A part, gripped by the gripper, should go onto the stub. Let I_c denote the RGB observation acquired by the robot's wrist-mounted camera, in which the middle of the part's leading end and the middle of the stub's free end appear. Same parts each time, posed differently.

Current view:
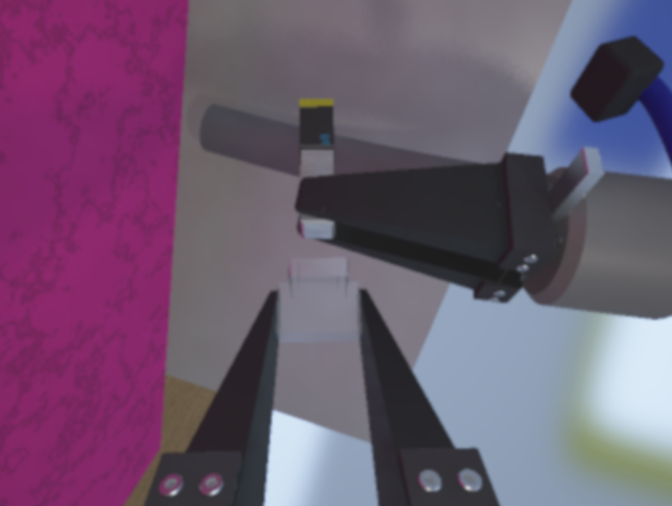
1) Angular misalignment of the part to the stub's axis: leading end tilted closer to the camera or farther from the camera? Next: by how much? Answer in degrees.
0 deg
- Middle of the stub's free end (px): (317, 231)

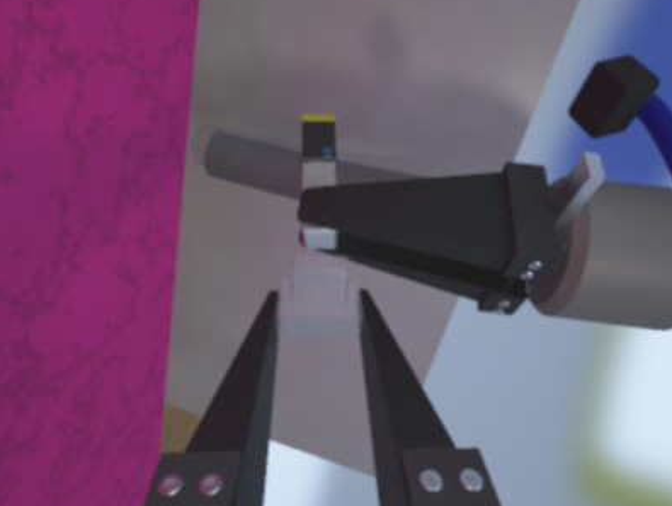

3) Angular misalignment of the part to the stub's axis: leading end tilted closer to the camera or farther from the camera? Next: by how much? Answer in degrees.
17 deg farther
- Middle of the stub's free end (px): (319, 241)
